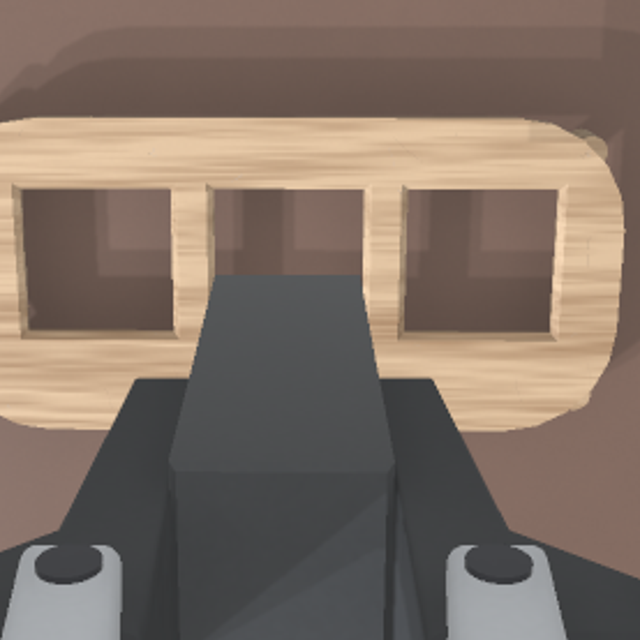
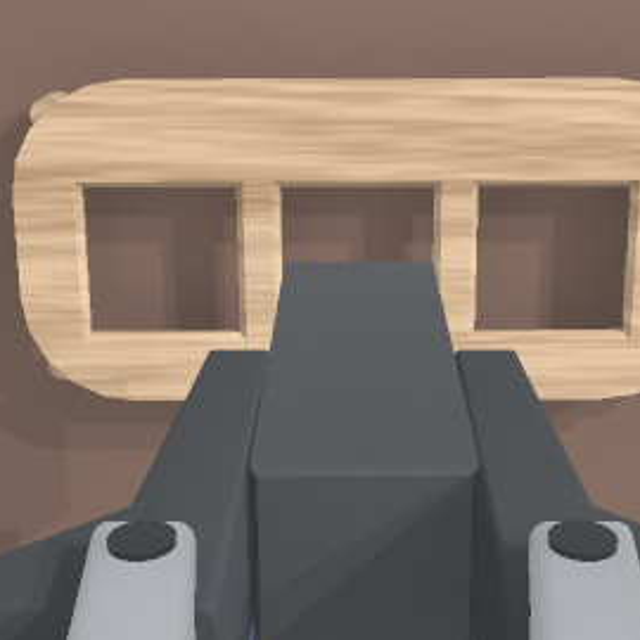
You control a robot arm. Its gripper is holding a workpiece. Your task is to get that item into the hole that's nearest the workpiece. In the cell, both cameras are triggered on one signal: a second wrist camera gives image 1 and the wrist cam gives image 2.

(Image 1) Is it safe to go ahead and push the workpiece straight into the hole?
Yes. It's lined up and straight, so guide it straight in.
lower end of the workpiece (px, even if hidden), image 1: [287, 341]
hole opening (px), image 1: [288, 263]
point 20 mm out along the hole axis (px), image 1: [287, 300]
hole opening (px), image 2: [357, 262]
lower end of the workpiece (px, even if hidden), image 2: [358, 329]
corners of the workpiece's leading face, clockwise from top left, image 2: [290, 265], [427, 265], [425, 392], [292, 393]
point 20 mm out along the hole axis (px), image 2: [358, 304]
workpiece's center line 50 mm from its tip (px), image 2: [363, 526]
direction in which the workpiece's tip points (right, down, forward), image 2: [-0.01, -0.26, 0.96]
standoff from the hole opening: 34 mm
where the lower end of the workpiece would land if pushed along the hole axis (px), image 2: [356, 254]
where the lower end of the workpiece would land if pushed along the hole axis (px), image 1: [289, 271]
